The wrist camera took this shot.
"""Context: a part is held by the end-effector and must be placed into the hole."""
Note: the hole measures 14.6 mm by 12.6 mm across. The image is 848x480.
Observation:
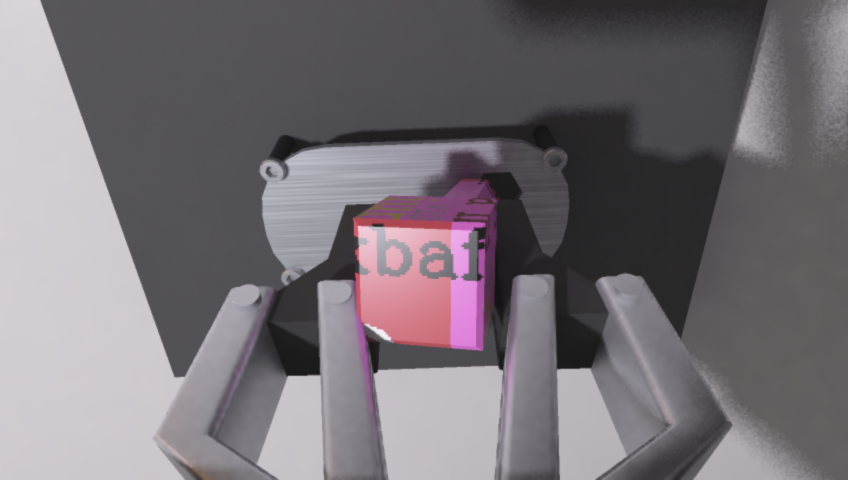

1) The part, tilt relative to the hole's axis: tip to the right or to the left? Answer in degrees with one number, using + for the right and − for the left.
8
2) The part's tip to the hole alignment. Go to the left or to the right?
right
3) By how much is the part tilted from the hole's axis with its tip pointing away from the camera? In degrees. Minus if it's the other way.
20
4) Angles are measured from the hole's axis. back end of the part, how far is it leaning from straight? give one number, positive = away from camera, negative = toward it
-20°
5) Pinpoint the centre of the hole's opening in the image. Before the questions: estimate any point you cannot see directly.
(496, 193)
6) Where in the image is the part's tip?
(475, 201)
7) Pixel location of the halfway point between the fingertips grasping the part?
(434, 231)
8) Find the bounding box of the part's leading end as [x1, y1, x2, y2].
[450, 178, 500, 224]
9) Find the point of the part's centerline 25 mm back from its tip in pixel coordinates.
(462, 220)
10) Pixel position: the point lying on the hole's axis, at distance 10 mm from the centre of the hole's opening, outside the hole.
(501, 210)
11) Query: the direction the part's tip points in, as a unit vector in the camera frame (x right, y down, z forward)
[0.20, -0.24, 0.95]
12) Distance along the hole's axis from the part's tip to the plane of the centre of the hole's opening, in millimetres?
3 mm
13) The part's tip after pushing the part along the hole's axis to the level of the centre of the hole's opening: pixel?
(474, 197)
